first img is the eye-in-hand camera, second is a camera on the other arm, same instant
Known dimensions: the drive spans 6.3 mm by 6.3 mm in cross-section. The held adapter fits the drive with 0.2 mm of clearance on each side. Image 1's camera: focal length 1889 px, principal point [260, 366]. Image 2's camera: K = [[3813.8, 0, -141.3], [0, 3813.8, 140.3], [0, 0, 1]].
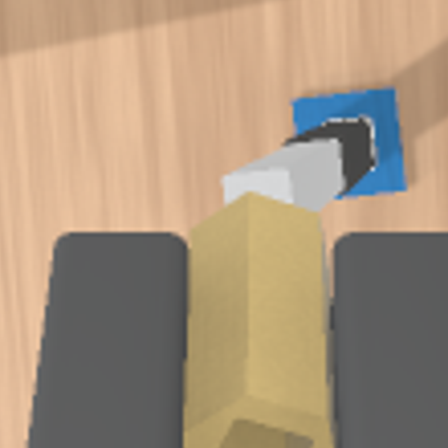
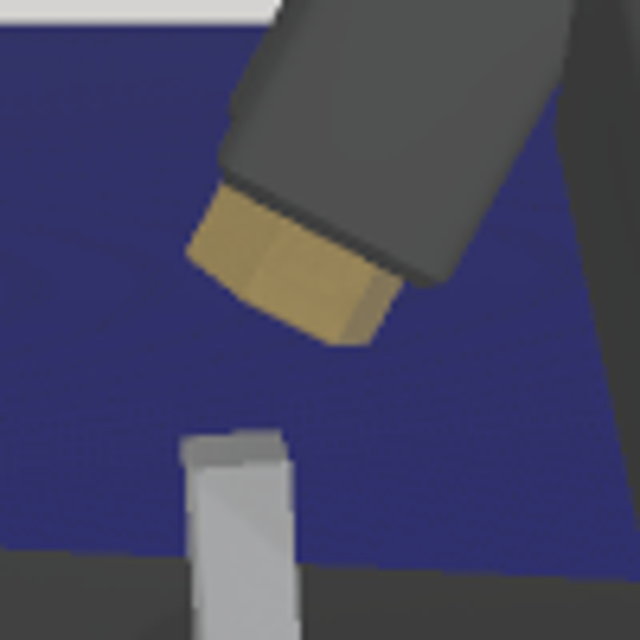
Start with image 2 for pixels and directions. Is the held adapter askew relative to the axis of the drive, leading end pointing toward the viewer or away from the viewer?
Toward
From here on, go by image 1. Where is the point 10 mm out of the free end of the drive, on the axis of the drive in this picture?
[245, 214]
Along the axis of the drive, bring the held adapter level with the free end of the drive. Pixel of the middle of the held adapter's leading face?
[273, 238]
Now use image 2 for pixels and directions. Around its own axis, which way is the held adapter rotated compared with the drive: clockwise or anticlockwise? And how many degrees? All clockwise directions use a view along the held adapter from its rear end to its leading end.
Clockwise, 30°
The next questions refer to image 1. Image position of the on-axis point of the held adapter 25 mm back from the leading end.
[260, 441]
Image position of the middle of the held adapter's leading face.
[260, 249]
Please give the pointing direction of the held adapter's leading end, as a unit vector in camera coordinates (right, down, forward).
[0.00, -0.66, 0.76]
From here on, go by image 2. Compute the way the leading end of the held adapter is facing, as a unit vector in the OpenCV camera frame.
[-0.45, 0.87, 0.17]
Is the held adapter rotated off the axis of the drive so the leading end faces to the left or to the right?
Left
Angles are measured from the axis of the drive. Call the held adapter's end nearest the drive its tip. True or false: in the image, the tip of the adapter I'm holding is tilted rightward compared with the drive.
False
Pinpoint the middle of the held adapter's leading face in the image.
[275, 300]
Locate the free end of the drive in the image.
[235, 449]
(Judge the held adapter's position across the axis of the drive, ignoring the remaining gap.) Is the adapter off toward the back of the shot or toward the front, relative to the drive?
Toward the back
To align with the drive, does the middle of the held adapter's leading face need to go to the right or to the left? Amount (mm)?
Left, 3.2 mm
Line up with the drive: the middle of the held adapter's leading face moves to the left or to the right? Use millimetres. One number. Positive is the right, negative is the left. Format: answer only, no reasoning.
-3.2
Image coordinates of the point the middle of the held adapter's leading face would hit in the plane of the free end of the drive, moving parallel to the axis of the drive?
[284, 440]
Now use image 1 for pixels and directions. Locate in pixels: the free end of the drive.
[259, 205]
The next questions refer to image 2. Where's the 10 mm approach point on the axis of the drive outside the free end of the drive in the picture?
[225, 301]
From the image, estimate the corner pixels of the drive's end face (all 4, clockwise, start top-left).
[181, 438], [278, 429], [290, 461], [190, 469]
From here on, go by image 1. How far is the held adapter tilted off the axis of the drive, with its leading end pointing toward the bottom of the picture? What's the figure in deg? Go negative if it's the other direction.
-31
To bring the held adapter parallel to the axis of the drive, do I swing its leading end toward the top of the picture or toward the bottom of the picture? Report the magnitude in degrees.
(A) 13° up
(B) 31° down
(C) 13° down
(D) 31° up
B
